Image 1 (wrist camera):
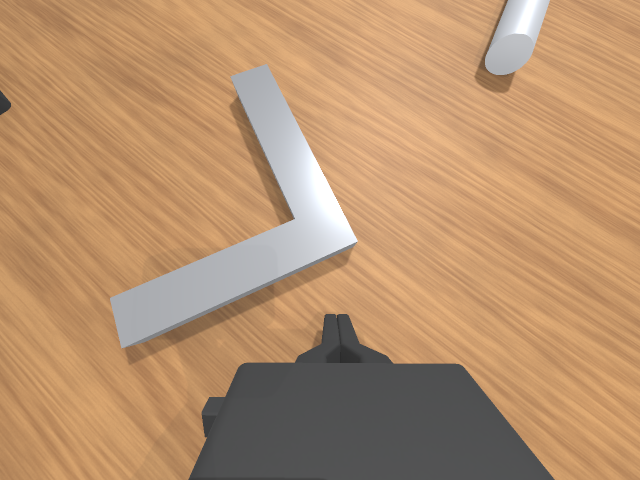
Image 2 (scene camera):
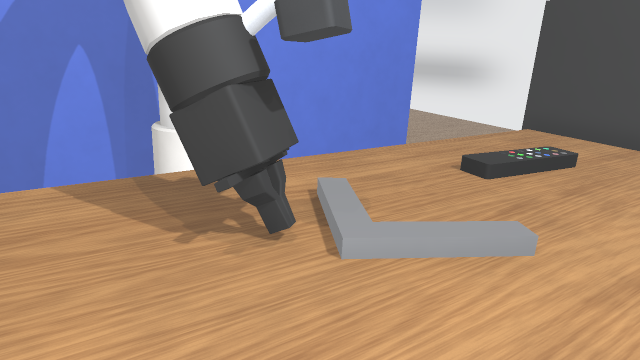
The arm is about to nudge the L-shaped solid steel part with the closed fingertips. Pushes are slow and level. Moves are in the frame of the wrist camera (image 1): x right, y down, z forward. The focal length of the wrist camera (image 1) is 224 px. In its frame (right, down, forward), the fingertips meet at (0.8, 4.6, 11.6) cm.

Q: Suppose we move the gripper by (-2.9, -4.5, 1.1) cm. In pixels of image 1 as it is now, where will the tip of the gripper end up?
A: (284, 241)

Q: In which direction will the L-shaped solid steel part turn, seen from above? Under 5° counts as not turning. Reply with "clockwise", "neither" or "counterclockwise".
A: neither

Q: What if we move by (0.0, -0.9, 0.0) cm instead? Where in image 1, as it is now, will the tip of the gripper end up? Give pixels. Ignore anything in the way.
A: (336, 312)

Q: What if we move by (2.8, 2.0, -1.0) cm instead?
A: (397, 379)

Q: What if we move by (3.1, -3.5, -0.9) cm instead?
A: (403, 263)
